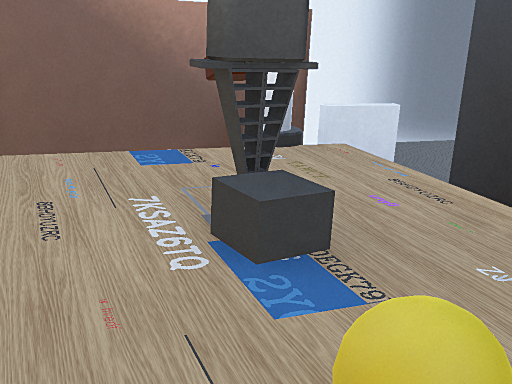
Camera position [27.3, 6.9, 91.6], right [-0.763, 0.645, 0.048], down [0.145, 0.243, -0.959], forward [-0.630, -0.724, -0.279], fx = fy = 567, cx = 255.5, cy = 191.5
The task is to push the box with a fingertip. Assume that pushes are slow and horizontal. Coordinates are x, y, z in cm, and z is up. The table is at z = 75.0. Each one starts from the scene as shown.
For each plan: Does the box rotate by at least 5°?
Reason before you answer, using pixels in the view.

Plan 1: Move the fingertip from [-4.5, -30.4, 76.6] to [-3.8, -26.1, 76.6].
Center of mass: [270, 212]
Path: [250, 199] to [276, 213]
Looking along the push, its line passes 1.7 cm left of the center of mass.
Pushing on the left turns it clockwise.
Answer: Yes

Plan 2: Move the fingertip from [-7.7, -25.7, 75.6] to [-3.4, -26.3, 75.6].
Center of mass: [270, 212]
Path: [311, 217] to [270, 224]
Looking along the push, its line passes 1.9 cm right of the center of mass.
Pushing on the right turns it counterclockwise.
Answer: Yes

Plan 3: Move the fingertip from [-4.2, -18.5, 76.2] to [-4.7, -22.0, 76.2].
Center of mass: [270, 212]
Path: [348, 244] to [319, 229]
Looking along the push, its line passes 3.3 cm right of the center of mass.
Pushing on the right turns it counterclockwise.
Answer: Yes
